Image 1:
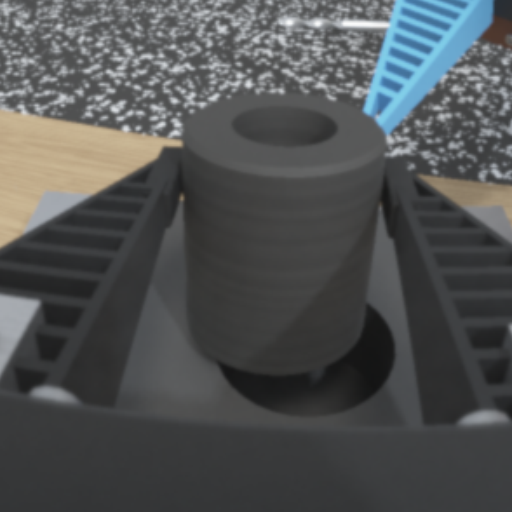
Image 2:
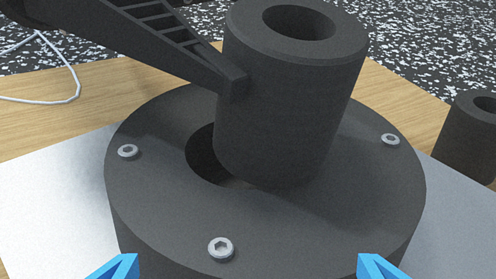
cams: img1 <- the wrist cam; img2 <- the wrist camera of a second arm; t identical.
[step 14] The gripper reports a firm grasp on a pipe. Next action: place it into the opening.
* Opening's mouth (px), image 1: (305, 343)
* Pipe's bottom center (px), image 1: (274, 314)
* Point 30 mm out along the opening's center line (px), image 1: (316, 241)
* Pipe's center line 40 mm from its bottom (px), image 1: (283, 153)
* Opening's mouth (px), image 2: (242, 149)
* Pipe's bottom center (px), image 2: (269, 145)
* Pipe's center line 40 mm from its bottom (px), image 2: (294, 41)
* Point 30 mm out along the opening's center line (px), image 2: (246, 72)
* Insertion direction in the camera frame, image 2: [-0.05, 0.80, 0.60]
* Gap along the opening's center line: 3 mm
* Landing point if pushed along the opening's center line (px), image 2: (268, 151)
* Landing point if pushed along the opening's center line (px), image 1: (274, 322)

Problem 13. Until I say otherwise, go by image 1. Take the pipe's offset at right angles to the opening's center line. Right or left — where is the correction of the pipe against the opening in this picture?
Right

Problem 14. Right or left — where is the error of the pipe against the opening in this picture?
Left

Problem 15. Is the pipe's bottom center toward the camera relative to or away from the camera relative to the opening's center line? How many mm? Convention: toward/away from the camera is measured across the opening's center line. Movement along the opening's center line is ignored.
Away, 6 mm

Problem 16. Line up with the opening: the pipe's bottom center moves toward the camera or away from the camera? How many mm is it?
Toward, 6 mm

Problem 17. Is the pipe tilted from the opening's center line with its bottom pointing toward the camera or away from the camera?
Toward

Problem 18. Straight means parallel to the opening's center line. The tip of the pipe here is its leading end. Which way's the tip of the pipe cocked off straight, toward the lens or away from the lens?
Toward
